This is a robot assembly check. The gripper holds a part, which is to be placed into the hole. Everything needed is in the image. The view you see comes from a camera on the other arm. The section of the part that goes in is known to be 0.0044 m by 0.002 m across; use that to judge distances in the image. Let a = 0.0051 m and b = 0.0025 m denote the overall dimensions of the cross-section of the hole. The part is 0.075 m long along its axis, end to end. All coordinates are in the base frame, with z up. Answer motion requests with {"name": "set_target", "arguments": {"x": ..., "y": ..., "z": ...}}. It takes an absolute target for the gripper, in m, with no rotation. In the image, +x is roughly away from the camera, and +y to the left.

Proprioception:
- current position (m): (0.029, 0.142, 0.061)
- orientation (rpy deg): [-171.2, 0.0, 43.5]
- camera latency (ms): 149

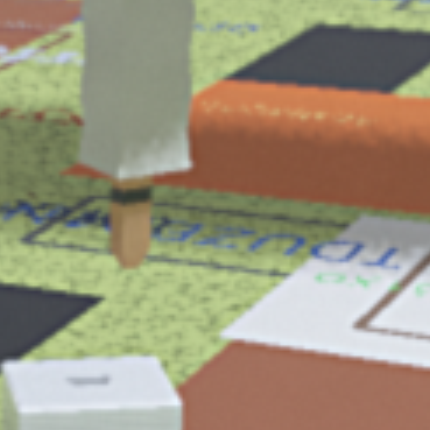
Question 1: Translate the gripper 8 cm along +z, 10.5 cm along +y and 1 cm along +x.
{"name": "set_target", "arguments": {"x": 0.039, "y": 0.247, "z": 0.141}}
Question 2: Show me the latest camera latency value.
149 ms
